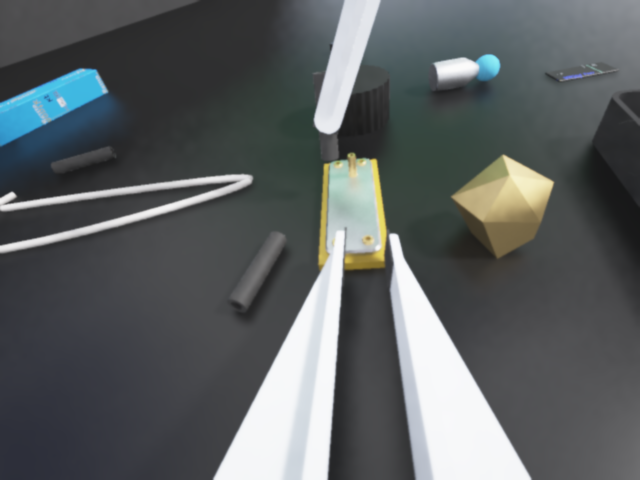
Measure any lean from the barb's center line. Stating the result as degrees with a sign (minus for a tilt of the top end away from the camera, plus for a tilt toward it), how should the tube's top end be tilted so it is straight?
+14°

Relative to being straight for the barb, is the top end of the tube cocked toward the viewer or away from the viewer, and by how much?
Away from the viewer, 14°

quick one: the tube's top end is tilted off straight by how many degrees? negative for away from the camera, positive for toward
-14°

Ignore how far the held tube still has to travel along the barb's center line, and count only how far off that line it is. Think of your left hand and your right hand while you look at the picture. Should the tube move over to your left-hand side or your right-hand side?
It should move over to the right-hand side.

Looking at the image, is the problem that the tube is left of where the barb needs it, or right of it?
It's left of it.

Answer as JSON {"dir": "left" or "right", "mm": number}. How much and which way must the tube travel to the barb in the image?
{"dir": "right", "mm": 10.7}

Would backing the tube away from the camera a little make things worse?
No

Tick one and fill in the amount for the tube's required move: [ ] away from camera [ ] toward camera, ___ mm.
Away from camera, 3.4 mm
